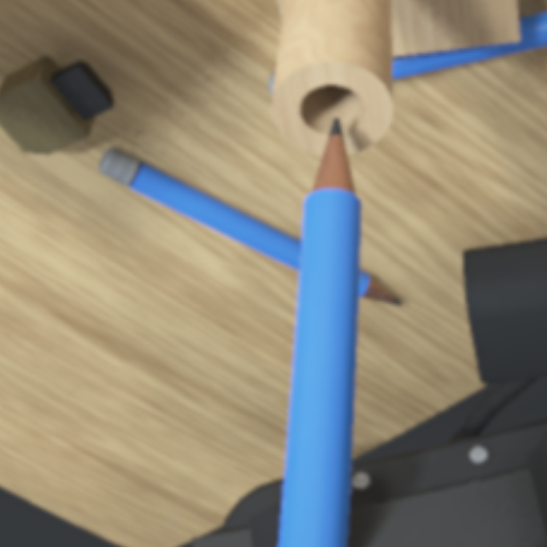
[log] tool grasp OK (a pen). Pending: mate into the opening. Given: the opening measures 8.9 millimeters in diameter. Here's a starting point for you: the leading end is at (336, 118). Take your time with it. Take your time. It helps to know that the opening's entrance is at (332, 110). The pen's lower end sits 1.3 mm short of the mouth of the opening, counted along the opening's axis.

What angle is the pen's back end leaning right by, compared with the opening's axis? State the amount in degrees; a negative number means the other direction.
1

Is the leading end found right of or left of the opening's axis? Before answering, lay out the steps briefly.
Leading end at (336, 118), opening at (332, 110)
Gap along the axis ≈ 1.3 mm
Pushed straight in, it lands at (337, 112)
Its miss has a component of 5.0 px right
Scale that way ≈ 7.35 px/mm
Offset = 5.0 / 7.35 = 0.7 mm
Answer: right

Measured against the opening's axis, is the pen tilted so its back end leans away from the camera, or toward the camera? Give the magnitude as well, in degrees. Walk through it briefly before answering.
Leading end at (336, 118)
50 mm back along its center line: (317, 480)
If it were straight, that would be at (316, 427)
The difference has a component of 65.3 px away from the camera
At about 5.0 px/mm, that's 65.3 / 5.0 = 13.1 mm
Its back end leans asin(13.1 / 50) = 15° that way, so its leading end points toward the camera
Answer: away, 15 degrees

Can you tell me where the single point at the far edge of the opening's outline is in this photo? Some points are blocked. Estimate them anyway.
(330, 135)

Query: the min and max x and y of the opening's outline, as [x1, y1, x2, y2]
[299, 84, 364, 135]

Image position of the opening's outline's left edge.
(299, 108)

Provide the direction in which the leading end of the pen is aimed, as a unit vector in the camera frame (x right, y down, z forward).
[0.10, -0.78, 0.62]
